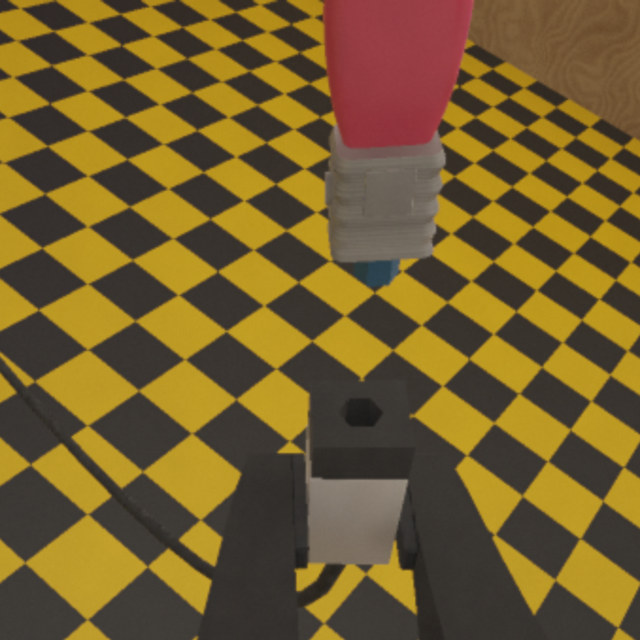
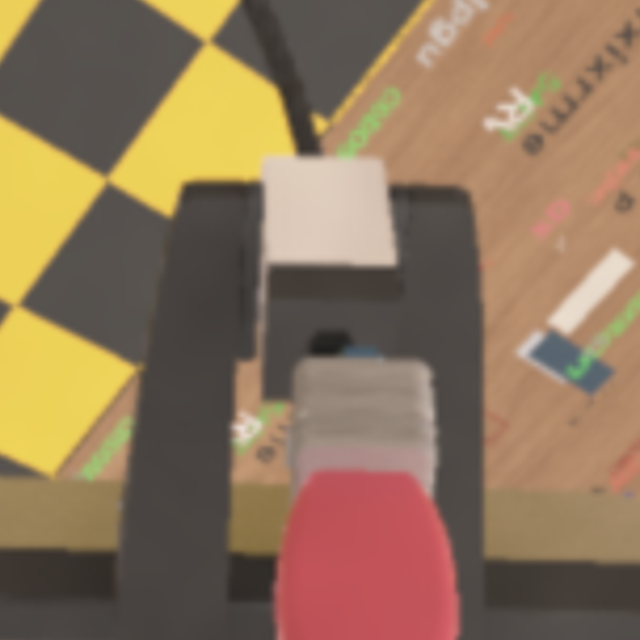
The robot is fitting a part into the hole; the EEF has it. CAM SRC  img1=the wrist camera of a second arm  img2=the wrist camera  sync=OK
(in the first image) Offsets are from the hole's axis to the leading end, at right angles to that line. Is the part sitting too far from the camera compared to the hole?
Yes
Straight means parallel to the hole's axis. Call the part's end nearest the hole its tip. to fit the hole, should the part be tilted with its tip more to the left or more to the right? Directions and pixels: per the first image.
left
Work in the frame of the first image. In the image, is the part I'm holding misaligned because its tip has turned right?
Yes
